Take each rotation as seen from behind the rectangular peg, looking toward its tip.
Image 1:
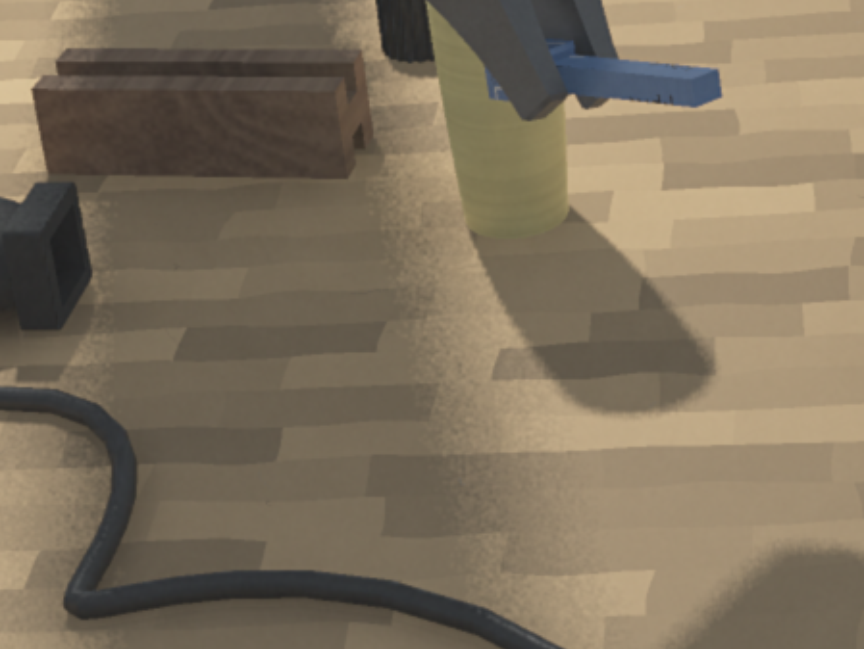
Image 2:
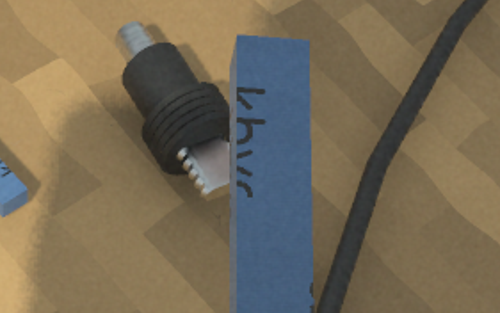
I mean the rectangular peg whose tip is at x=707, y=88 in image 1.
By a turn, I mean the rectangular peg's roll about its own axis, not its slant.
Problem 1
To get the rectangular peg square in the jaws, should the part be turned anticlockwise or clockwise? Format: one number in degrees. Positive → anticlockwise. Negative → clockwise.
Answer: 7
